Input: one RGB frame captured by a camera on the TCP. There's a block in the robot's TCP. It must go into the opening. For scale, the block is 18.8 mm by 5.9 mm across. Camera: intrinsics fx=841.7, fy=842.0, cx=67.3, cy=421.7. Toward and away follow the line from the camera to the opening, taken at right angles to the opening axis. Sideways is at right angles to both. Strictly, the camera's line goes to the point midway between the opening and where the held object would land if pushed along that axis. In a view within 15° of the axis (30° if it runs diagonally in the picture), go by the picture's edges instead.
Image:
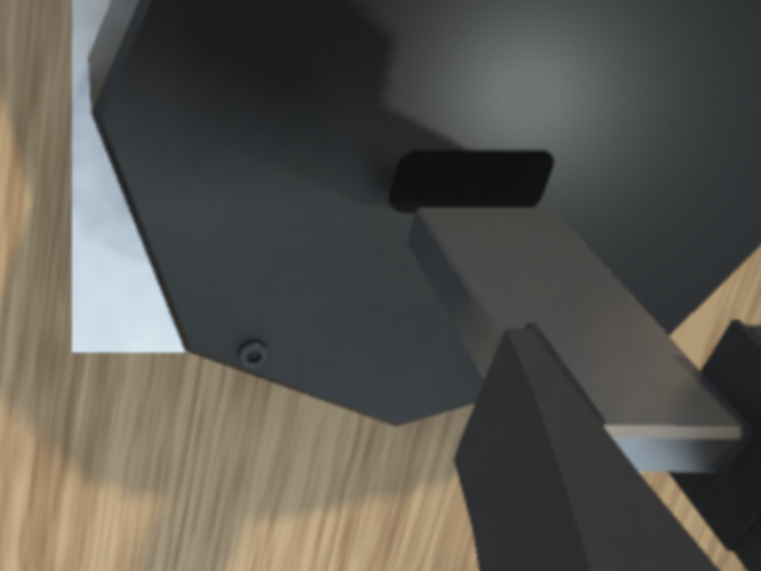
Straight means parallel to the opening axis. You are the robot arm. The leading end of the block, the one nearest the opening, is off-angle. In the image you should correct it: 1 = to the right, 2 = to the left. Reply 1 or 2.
2
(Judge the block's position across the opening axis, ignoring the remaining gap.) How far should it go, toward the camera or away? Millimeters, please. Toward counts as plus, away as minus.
+1.2 mm
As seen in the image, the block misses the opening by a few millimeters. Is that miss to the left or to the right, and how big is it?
To the left, 2.9 mm
